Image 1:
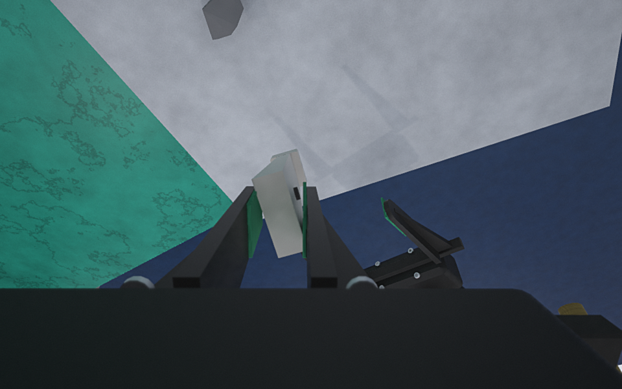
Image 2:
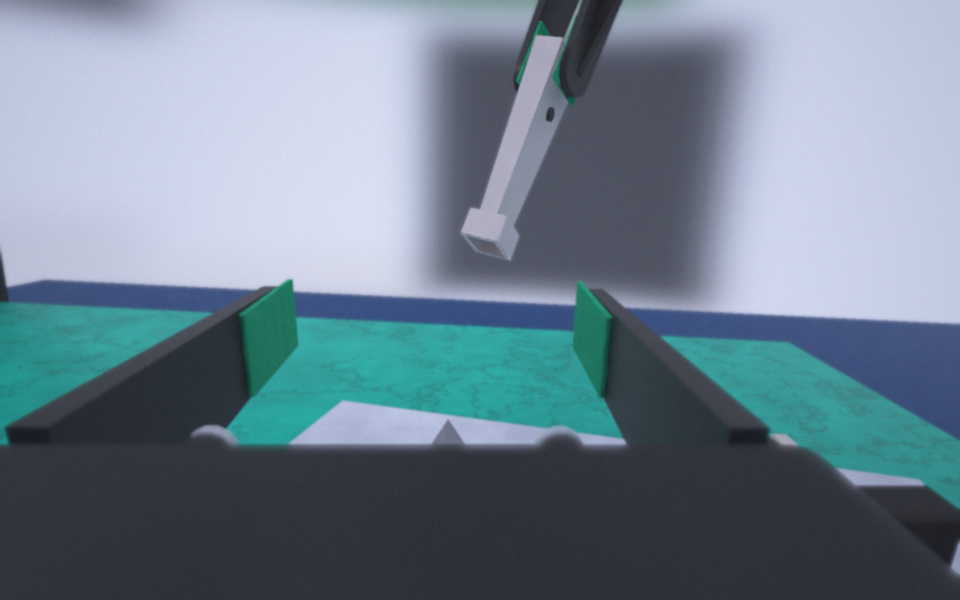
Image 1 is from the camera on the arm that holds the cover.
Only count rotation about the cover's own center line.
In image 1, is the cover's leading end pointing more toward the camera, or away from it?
away
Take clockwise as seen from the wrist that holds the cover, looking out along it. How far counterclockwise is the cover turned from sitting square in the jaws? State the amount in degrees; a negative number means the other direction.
+17
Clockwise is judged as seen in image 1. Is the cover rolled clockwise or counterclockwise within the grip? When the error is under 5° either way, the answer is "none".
counterclockwise
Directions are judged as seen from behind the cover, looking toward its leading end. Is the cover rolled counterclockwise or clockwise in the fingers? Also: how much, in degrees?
17° counterclockwise
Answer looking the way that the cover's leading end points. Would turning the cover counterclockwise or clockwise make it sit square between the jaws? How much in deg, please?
17° clockwise
